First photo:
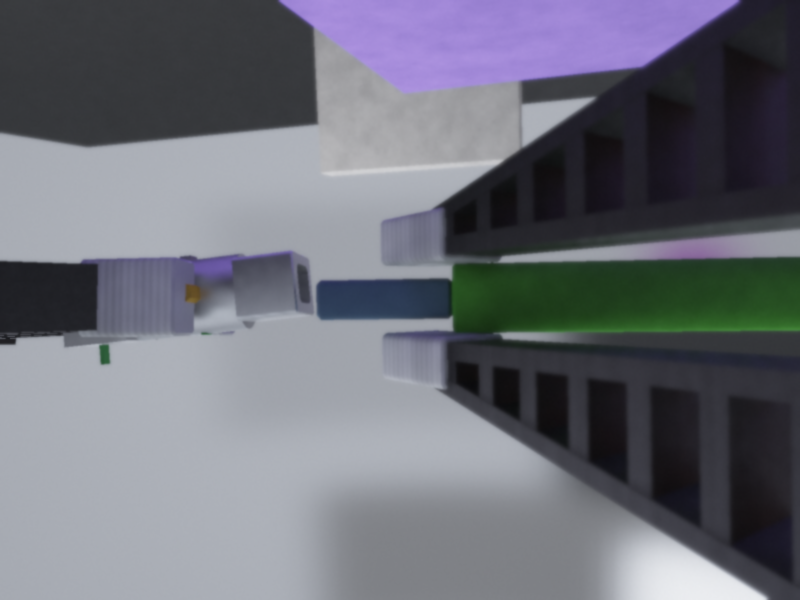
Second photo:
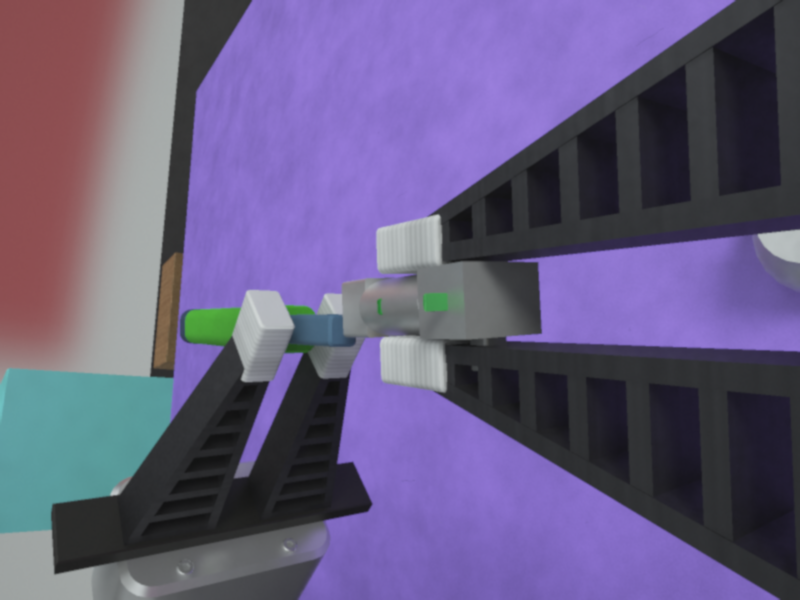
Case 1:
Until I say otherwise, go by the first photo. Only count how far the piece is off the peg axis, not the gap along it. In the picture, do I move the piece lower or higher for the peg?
Move it lower in the picture.

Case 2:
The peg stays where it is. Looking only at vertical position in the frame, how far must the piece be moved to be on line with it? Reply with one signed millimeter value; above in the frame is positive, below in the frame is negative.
-3.3 mm

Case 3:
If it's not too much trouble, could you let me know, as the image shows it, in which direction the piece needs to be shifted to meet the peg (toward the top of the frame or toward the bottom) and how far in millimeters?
Toward the bottom of the frame, 3.3 mm

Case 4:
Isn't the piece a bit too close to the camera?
No

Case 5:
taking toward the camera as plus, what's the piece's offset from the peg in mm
-5.2 mm

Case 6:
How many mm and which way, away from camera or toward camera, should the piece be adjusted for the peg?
5.2 mm toward the camera.

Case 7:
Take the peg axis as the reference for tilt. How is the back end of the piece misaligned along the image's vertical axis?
Tilted down

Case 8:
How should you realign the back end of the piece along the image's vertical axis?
Tilt it up

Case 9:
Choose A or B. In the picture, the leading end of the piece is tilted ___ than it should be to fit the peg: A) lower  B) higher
B
